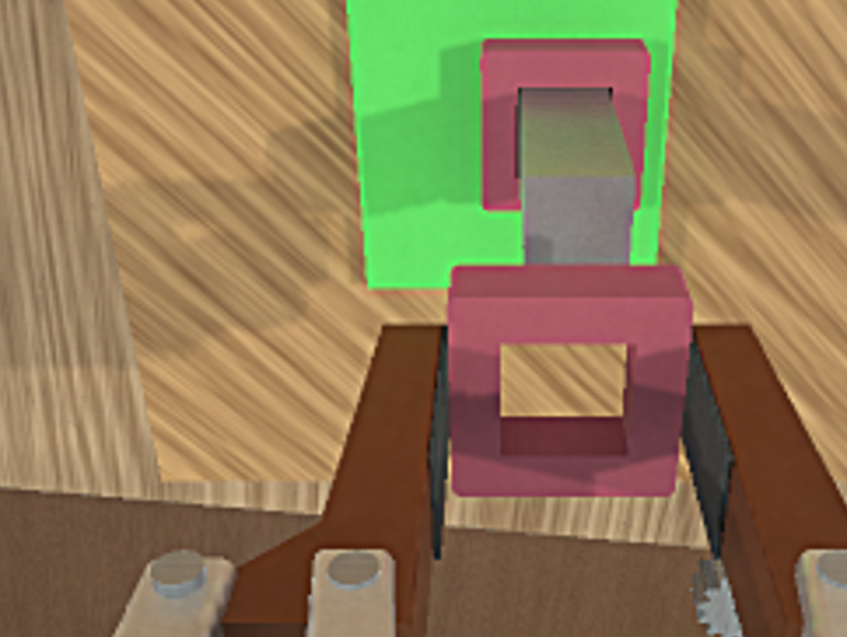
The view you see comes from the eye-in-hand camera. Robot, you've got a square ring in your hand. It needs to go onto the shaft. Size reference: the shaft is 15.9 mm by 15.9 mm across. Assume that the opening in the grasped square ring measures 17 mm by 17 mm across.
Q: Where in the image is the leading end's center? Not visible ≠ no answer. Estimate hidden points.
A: (563, 364)
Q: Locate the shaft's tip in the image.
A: (578, 228)
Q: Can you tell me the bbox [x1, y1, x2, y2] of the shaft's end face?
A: [523, 176, 635, 277]
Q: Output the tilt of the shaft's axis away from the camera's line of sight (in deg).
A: 23 degrees
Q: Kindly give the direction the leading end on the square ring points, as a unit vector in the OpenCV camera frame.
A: [0.00, -0.51, 0.86]
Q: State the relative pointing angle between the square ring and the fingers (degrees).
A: 0 degrees
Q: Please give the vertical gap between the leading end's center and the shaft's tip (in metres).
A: 0.019 m
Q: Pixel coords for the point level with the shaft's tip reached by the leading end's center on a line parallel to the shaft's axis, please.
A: (557, 301)
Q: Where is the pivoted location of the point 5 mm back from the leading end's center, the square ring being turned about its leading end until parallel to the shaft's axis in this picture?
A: (564, 382)
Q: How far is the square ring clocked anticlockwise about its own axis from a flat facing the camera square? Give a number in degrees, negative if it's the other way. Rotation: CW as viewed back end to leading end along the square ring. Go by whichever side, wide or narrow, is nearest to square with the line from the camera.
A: -6
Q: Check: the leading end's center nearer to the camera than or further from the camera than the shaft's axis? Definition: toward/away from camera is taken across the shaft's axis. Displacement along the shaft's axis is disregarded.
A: further
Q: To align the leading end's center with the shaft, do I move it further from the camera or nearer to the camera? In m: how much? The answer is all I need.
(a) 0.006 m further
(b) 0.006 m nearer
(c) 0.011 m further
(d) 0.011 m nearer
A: d
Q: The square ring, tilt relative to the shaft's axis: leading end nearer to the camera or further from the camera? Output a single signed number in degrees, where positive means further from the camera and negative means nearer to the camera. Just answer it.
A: 0
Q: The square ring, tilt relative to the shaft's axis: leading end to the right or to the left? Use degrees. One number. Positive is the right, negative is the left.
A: 0
